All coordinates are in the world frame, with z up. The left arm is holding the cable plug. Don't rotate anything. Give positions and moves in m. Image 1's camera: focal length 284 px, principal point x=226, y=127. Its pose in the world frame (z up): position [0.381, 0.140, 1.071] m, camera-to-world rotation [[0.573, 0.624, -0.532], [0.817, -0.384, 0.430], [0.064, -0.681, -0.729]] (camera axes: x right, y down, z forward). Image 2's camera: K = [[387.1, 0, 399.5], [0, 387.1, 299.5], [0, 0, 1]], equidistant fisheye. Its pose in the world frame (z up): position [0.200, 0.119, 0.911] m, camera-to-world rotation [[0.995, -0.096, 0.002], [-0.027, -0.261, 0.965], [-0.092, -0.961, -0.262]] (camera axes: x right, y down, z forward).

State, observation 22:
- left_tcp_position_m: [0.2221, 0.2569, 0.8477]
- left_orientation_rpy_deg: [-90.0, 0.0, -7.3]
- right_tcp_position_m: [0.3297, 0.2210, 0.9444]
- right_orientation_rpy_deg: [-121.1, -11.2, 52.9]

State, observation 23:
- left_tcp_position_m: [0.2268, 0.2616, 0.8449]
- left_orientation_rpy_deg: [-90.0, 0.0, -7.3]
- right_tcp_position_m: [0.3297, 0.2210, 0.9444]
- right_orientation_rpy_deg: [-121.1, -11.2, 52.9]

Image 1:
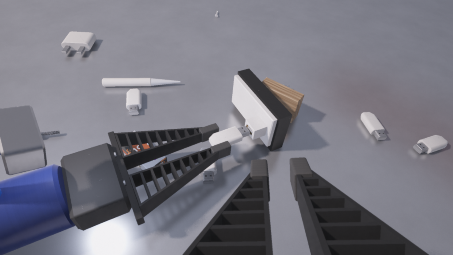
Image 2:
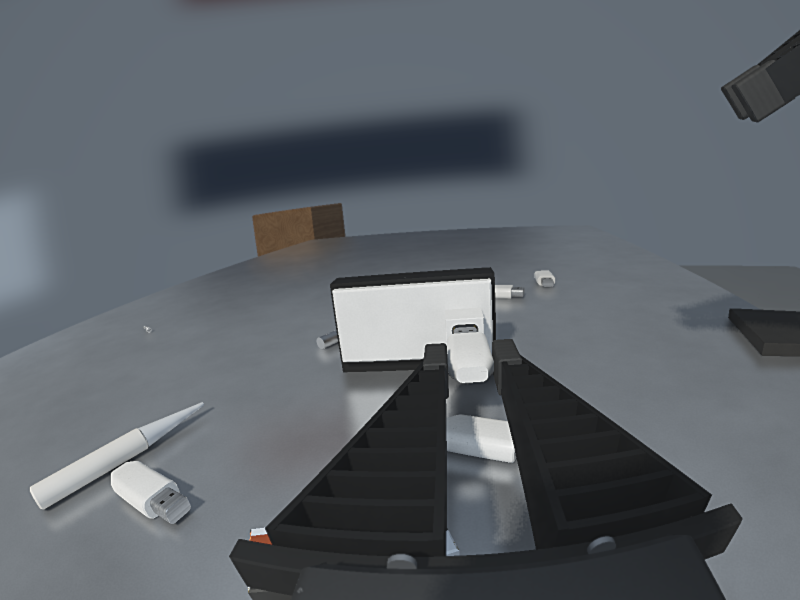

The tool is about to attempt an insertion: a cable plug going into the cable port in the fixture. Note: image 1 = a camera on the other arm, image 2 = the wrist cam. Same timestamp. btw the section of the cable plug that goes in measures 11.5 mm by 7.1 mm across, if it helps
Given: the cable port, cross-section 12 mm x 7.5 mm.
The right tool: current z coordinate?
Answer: 0.9444
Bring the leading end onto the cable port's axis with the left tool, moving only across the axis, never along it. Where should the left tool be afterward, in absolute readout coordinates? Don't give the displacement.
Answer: [0.2269, 0.2616, 0.8447]
